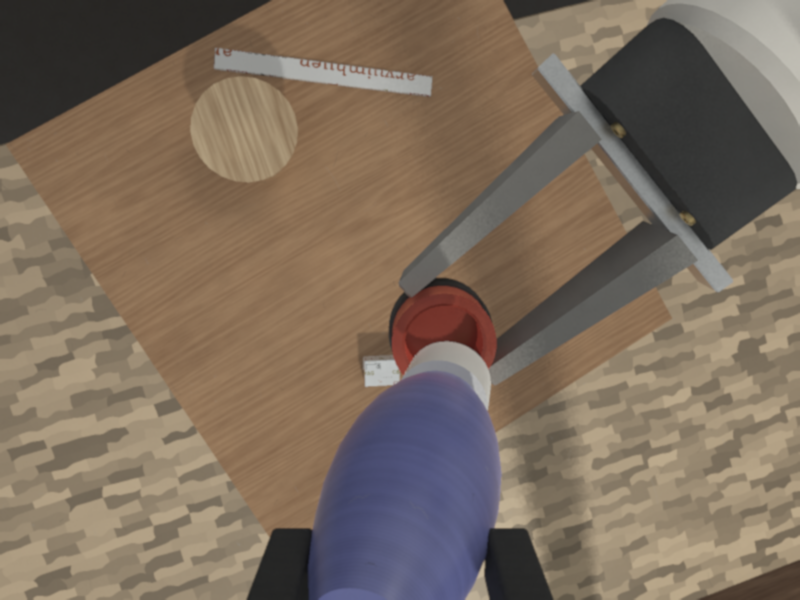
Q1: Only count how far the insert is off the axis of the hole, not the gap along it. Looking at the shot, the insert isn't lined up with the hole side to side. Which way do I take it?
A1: Right
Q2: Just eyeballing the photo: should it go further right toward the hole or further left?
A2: It should go further right.
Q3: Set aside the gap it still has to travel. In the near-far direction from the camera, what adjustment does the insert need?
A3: Move it nearer the camera.
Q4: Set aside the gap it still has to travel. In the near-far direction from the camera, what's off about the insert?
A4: It's too far from the camera.
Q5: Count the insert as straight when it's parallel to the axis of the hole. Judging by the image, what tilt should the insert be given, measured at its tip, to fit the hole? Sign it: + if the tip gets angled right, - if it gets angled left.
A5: -14°
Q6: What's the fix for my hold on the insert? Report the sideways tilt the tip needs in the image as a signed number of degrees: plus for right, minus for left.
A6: -14°
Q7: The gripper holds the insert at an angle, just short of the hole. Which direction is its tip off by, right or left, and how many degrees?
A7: Right, 14 degrees
